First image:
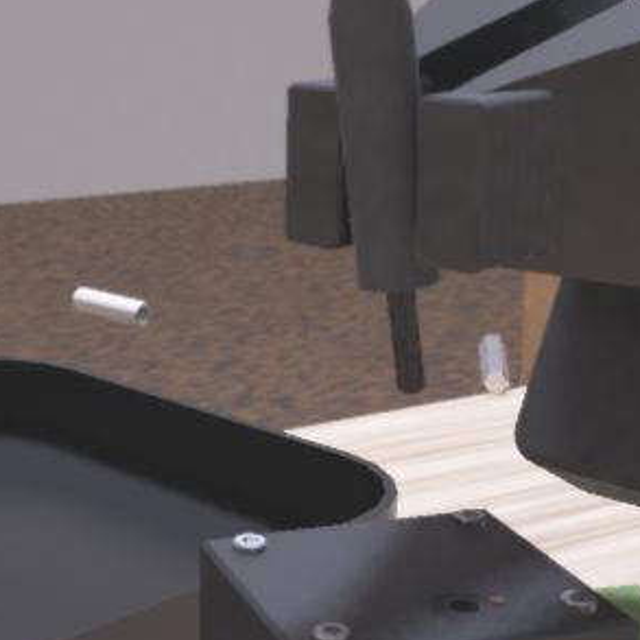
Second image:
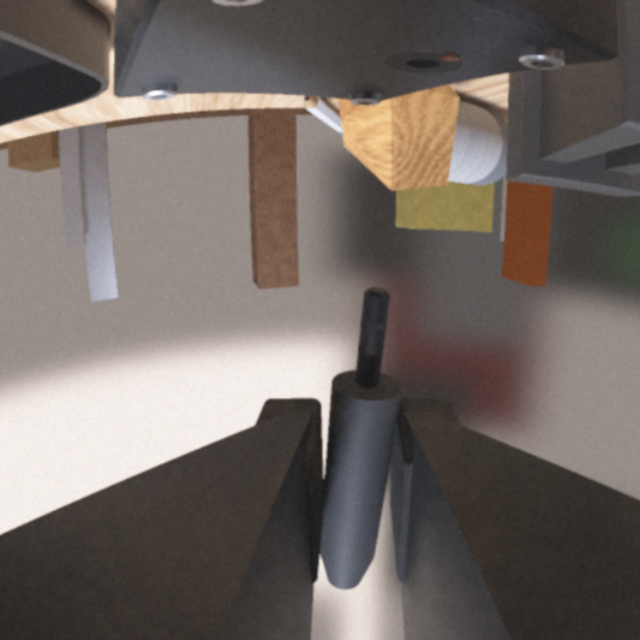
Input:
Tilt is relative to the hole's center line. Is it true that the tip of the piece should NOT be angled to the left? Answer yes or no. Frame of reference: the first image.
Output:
no
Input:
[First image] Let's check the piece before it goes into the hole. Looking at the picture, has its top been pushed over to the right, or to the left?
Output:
Left
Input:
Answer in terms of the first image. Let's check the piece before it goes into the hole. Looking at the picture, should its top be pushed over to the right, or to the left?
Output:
Right
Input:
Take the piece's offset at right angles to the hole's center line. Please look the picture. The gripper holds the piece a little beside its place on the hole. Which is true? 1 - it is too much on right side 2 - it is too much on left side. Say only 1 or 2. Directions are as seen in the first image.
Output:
2
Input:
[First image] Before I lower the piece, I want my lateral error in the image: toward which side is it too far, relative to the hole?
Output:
The left.
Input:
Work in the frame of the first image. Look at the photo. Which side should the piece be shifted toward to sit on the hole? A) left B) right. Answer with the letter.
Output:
B
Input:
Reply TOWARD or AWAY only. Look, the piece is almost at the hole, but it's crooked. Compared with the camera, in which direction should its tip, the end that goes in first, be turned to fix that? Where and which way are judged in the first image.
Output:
TOWARD
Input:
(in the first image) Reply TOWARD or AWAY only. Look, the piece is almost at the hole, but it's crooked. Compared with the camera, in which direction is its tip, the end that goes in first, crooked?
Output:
AWAY
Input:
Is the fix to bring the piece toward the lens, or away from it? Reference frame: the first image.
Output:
Away from the lens, 2.5 mm.
